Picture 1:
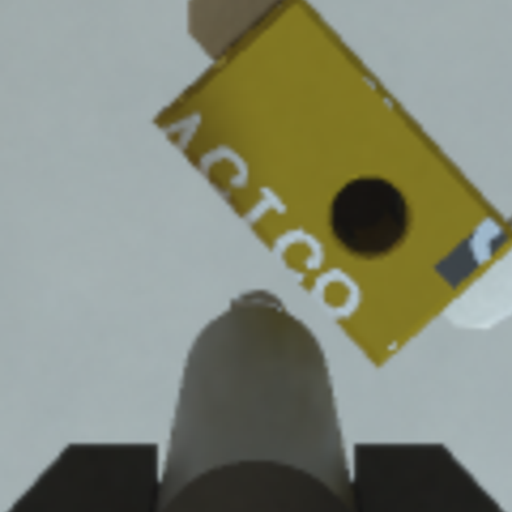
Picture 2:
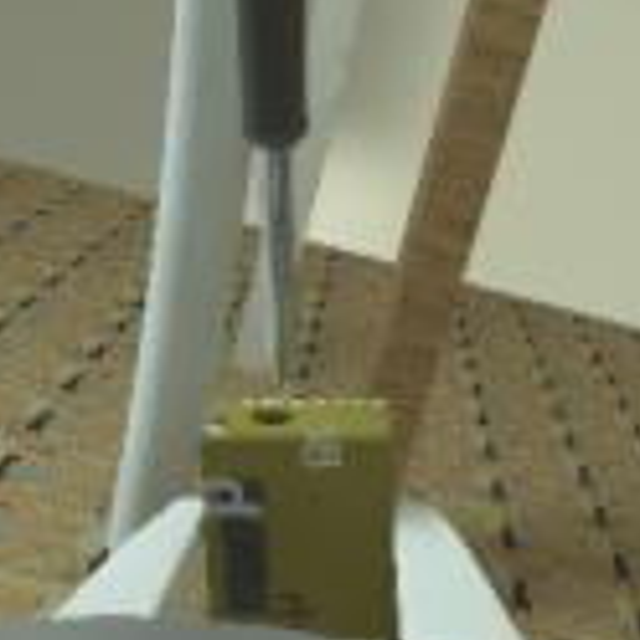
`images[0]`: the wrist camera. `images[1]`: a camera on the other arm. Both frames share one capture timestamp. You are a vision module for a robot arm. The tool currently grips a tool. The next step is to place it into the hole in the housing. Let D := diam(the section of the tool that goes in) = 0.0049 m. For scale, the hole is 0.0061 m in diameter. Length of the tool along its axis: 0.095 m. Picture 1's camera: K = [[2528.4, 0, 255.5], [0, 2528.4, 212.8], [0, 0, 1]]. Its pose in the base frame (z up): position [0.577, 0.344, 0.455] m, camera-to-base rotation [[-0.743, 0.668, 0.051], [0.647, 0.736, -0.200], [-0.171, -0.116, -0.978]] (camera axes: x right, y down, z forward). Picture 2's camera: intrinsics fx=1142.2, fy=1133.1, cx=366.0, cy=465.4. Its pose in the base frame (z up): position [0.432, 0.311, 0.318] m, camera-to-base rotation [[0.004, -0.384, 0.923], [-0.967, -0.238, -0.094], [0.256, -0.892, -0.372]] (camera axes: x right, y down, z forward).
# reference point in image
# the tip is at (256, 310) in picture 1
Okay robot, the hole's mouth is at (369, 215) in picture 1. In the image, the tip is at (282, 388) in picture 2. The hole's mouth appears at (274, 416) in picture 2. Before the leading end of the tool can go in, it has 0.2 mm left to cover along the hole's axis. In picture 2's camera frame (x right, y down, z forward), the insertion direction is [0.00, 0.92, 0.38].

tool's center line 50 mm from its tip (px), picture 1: (256, 409)

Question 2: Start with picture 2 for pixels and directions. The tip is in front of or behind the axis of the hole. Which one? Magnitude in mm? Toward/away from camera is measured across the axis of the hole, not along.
behind, 11 mm

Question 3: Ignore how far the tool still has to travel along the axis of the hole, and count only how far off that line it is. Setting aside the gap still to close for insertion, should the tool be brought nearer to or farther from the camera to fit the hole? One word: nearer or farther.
nearer

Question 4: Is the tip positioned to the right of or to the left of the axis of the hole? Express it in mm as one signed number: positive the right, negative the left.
1

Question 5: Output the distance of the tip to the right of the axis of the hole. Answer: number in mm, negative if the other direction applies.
1
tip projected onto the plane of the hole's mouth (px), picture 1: (256, 310)
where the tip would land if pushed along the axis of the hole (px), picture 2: (282, 389)
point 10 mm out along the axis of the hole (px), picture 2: (271, 347)
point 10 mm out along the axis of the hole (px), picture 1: (375, 226)
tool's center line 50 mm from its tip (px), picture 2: (271, 30)

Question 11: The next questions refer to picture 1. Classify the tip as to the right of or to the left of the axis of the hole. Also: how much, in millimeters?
left, 9 mm

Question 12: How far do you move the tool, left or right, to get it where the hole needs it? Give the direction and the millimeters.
9 mm right
